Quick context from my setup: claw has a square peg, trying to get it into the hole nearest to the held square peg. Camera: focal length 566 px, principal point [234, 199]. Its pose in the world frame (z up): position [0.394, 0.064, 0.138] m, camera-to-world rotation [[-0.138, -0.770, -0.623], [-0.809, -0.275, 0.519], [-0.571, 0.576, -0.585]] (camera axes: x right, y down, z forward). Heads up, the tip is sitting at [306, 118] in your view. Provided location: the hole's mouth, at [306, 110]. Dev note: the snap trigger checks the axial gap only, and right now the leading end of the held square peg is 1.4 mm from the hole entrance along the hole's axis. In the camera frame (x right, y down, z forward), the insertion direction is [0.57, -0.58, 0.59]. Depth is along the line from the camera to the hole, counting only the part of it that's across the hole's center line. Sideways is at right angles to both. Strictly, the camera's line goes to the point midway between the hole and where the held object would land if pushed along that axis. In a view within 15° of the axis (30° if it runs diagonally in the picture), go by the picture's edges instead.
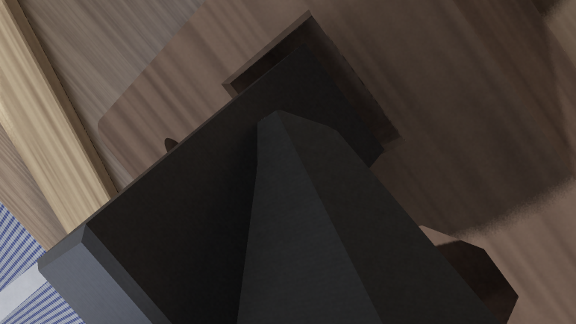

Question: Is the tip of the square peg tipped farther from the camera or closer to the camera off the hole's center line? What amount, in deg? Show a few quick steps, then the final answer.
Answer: If it were straight, the square peg would be seen about 43° from end-on
It's seen about 44° from end-on
Its rear end leans 44 - 43 = 1° farther from the camera, so its tip points closer to the camera
Final answer: closer, 1°
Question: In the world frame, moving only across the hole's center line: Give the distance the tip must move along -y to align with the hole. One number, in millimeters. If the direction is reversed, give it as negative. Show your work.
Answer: Move down in the image ≈ -1.1 mm, along [-0.66, -0.75, 0.00]
Move farther from the camera ≈ 0.2 mm, along [-0.75, 0.66, 0.00]
y: -1.1 × -0.75 + 0.2 × 0.66 = 1.0 mm
Final answer: -1.0
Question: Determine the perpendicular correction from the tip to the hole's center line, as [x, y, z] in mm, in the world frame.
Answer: [0.6, 0.9, 0.0]
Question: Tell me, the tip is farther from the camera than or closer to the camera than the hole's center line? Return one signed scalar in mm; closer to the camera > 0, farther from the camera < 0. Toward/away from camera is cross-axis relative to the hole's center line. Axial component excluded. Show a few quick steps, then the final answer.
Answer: Tip at [306, 118], hole at [306, 110]
Gap along the axis ≈ 1.4 mm
Pushed straight in, it lands at [310, 114]
Its miss has a component of 0.7 px closer to the camera
Scale that way ≈ 4.41 px/mm
Offset = 0.7 / 4.41 = 0.2 mm
Final answer: 0.2
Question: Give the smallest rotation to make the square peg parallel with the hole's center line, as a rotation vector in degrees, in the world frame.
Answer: [1, 1, 0]
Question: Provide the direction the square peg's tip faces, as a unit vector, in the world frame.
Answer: [0.01, -0.01, -1.00]
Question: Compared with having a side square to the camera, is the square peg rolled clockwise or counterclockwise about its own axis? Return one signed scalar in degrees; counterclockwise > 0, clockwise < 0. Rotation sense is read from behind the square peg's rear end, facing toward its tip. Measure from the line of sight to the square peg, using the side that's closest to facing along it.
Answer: -10
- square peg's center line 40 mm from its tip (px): [148, 275]
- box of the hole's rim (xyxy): [226, 17, 398, 184]
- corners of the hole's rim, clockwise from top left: [226, 85], [308, 17], [398, 139], [303, 184]
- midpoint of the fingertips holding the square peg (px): [245, 154]
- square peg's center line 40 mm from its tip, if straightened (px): [150, 274]
